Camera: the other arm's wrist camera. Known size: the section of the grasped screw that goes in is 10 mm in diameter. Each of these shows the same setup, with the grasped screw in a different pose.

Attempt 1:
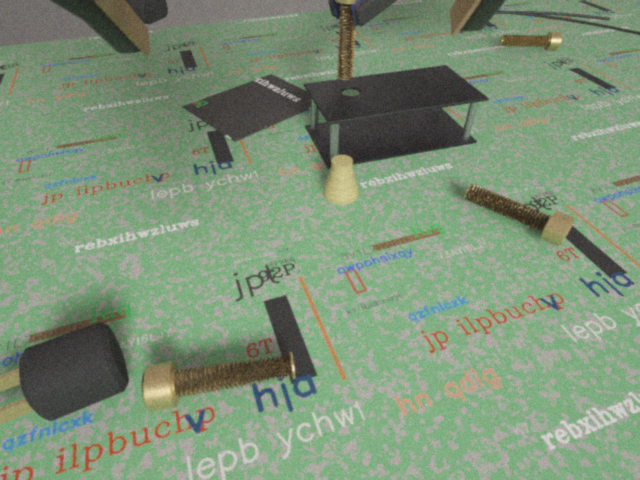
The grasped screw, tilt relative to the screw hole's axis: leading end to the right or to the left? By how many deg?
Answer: Left, 1 degree
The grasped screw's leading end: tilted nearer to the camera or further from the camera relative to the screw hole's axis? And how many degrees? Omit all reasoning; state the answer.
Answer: Nearer, 3 degrees
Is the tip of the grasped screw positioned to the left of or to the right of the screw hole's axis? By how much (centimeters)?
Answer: Left, 0.42 cm
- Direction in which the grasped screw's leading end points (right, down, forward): [-0.02, 0.75, 0.66]

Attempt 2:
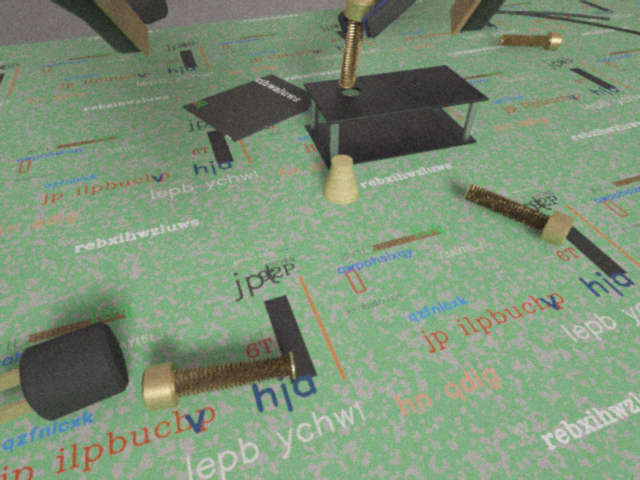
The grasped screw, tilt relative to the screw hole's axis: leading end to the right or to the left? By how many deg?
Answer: Left, 7 degrees
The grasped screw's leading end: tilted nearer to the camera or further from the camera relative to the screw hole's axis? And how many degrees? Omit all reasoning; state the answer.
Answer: Further, 7 degrees
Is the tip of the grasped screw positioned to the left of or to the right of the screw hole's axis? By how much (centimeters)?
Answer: Left, 0.30 cm
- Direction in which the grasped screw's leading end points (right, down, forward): [-0.11, 0.62, 0.78]

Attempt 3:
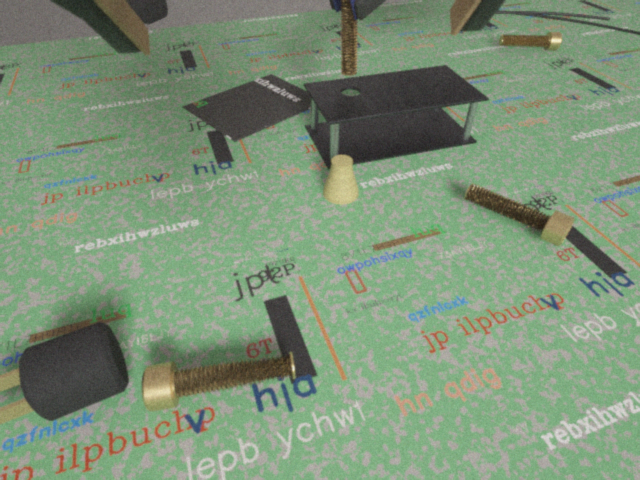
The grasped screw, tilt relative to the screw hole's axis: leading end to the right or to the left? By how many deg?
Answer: Right, 2 degrees
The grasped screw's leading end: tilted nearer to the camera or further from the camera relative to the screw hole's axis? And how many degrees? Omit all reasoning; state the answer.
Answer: Nearer, 6 degrees
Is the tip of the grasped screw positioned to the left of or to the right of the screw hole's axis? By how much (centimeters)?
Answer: Left, 0.17 cm
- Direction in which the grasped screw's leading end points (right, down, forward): [0.04, 0.79, 0.61]

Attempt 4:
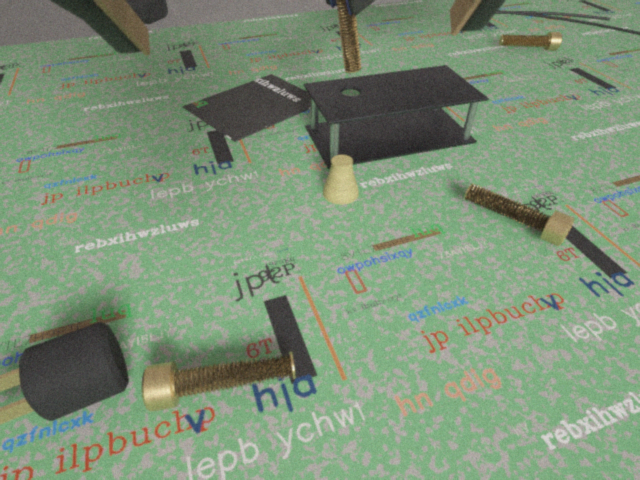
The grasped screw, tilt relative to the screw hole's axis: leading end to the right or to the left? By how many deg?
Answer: Right, 9 degrees
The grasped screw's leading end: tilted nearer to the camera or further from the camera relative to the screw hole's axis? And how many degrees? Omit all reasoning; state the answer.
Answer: Nearer, 1 degree
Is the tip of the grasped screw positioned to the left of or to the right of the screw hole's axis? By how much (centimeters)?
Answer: Right, 0.06 cm
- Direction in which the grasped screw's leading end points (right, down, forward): [0.16, 0.73, 0.66]

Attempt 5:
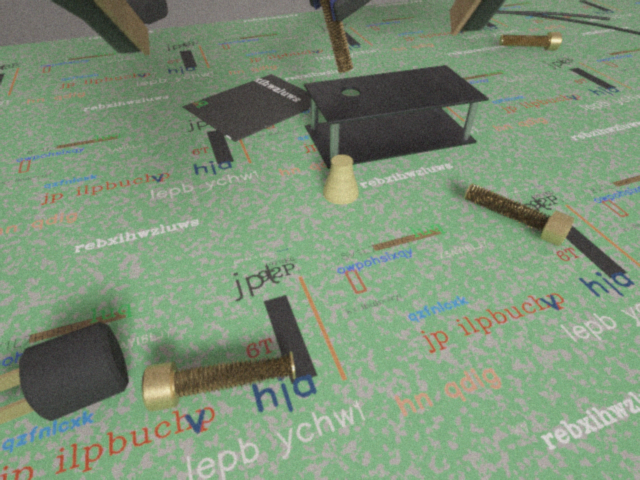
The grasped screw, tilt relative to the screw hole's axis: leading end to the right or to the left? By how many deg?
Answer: Right, 17 degrees
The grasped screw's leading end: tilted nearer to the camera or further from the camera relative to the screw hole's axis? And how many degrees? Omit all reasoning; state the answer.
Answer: Nearer, 6 degrees
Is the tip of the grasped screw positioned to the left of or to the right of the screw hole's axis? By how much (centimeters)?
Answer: Left, 0.37 cm
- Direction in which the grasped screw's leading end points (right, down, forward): [0.28, 0.77, 0.57]

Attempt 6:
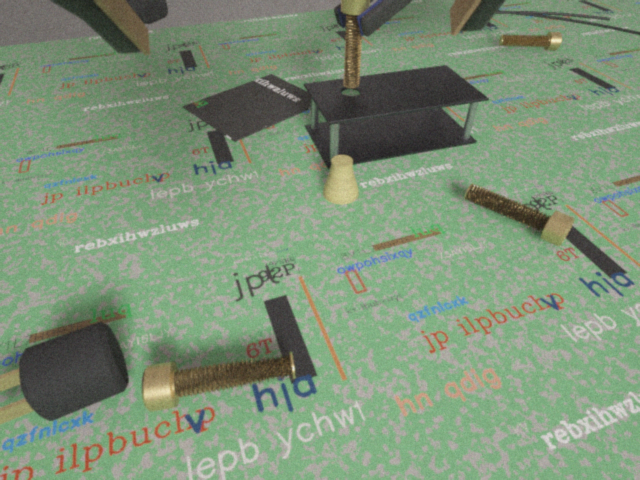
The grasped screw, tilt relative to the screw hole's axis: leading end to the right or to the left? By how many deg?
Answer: 0 degrees
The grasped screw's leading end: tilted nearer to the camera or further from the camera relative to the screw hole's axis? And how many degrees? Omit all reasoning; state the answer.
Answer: 0 degrees
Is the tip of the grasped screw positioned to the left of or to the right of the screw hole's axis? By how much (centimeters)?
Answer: 0.00 cm
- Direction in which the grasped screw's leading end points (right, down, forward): [0.00, 0.72, 0.69]

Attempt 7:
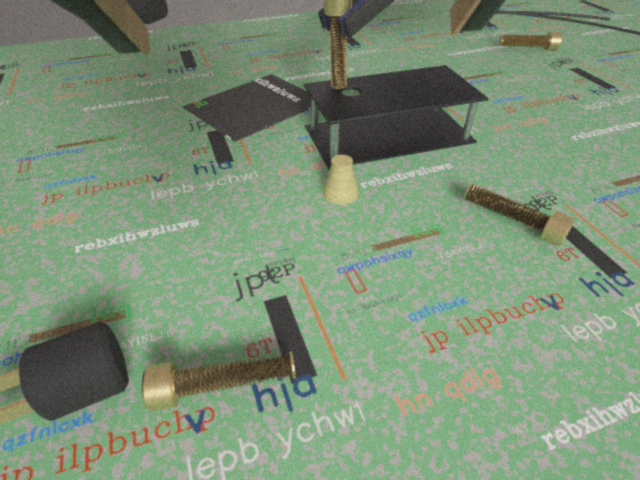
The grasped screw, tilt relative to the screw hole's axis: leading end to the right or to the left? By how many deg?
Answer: Right, 3 degrees
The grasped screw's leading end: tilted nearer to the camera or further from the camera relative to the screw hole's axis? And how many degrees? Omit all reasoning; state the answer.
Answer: Nearer, 3 degrees
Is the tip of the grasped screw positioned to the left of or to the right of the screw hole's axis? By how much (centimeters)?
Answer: Left, 0.75 cm
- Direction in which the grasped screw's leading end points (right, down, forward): [0.04, 0.75, 0.66]
